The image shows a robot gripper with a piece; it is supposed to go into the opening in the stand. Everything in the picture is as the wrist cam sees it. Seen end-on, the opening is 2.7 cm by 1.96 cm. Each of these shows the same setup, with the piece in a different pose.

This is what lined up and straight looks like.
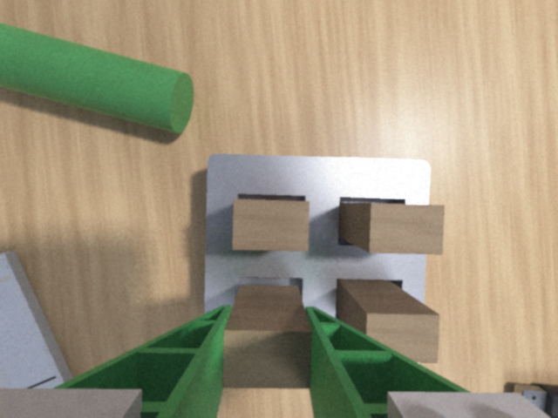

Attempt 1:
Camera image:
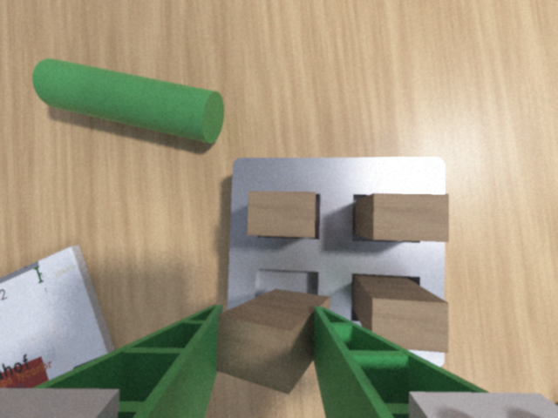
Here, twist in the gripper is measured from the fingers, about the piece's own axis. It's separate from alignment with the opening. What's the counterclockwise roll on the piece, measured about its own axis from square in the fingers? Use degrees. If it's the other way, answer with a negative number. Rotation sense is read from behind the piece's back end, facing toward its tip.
-1
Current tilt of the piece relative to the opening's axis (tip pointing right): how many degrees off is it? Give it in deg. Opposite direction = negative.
18
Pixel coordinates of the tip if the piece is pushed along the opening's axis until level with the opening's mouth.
(302, 303)
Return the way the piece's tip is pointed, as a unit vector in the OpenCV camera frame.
[0.43, 0.07, 0.90]

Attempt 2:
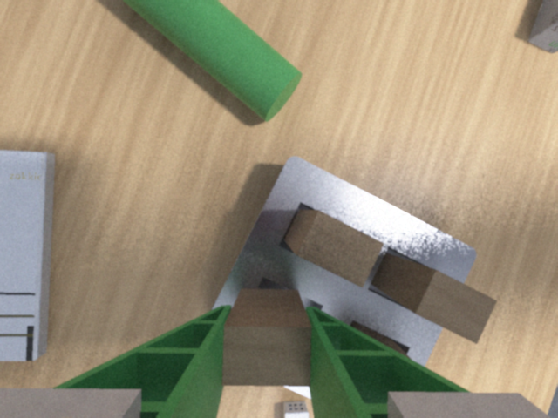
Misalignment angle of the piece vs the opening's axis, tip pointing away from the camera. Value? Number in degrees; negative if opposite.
3
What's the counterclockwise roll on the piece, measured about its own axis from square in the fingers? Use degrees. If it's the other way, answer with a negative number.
0
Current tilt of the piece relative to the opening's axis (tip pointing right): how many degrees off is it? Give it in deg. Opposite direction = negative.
3
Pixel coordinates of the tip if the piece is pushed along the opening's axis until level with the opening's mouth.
(269, 307)
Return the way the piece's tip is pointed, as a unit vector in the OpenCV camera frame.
[-0.02, 0.04, 1.00]

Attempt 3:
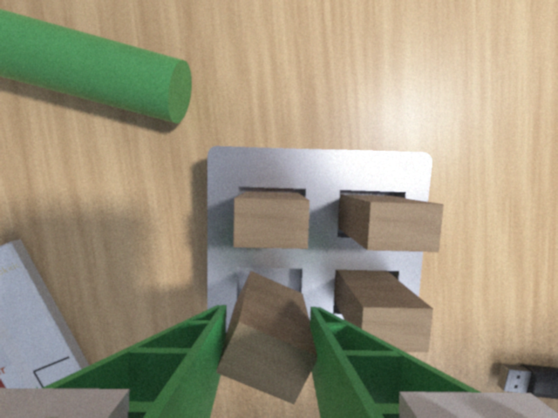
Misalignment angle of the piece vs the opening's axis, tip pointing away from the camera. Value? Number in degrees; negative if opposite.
0
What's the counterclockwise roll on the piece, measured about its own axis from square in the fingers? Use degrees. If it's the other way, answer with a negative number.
-23
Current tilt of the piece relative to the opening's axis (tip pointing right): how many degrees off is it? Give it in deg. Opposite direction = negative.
0
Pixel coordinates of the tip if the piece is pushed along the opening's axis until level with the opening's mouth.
(269, 291)
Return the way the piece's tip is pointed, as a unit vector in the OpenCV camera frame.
[-0.02, -0.12, 0.99]

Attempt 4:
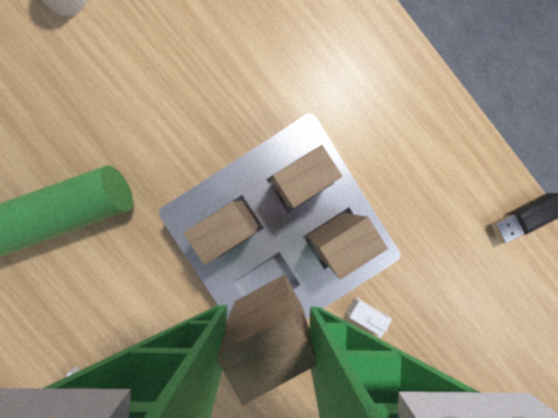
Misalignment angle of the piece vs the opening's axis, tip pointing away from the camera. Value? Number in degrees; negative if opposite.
0
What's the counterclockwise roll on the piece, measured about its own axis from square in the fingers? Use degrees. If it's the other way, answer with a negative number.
30
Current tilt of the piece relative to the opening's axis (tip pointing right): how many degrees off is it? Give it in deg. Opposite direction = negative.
0
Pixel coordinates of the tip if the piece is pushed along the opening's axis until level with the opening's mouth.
(269, 283)
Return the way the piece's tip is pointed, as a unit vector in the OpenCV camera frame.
[-0.03, -0.03, 1.00]

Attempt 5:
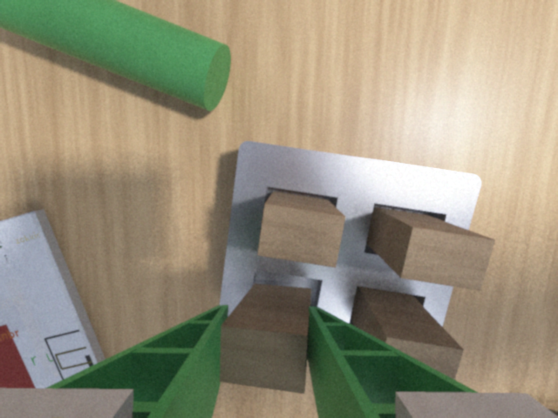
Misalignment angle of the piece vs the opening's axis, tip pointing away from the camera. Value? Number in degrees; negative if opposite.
7
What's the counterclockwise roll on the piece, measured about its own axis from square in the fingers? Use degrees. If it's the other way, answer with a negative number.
-1
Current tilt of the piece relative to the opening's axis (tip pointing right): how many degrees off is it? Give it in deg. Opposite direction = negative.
6
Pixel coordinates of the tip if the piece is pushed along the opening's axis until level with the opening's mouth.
(281, 301)
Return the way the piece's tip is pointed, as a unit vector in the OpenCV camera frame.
[0.14, -0.02, 0.99]

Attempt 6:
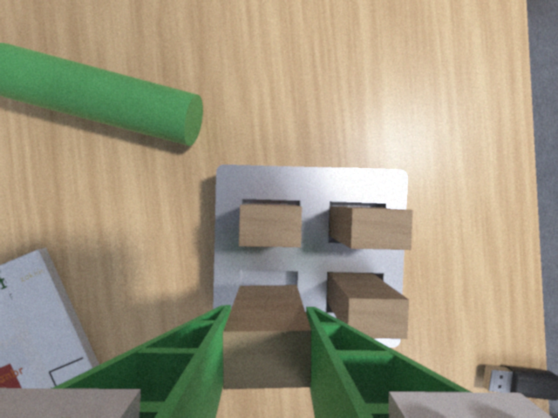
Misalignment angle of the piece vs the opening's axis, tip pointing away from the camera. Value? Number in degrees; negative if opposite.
0
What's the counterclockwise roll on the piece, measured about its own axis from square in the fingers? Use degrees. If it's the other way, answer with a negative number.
2
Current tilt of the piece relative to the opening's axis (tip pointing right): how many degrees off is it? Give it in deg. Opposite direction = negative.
0
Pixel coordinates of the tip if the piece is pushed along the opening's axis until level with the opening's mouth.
(269, 287)
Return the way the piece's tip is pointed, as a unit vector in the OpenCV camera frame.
[-0.03, -0.03, 1.00]

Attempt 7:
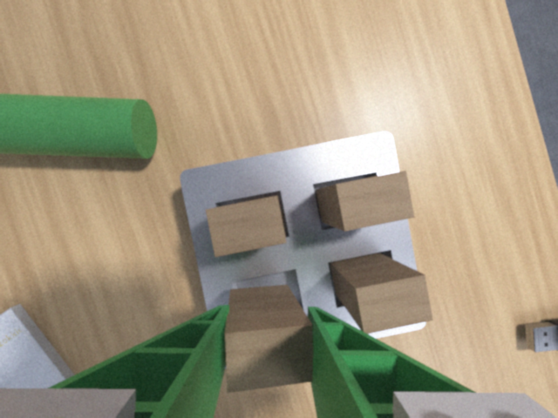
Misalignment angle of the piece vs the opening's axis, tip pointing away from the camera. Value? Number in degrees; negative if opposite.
2
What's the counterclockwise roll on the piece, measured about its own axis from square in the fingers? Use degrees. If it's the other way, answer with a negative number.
4
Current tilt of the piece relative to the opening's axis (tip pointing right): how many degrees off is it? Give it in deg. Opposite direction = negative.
-7
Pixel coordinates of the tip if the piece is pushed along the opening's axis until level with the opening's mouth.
(260, 299)
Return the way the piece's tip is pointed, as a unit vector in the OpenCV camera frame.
[-0.14, 0.00, 0.99]
